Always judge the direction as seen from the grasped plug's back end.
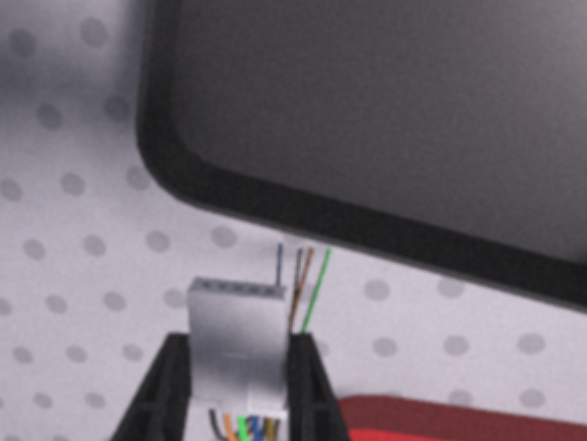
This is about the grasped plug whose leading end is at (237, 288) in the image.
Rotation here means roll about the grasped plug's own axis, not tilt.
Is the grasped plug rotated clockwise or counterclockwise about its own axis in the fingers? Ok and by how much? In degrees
counterclockwise, 11°
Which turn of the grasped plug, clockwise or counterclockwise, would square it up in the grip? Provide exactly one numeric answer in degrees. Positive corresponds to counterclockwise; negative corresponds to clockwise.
-11
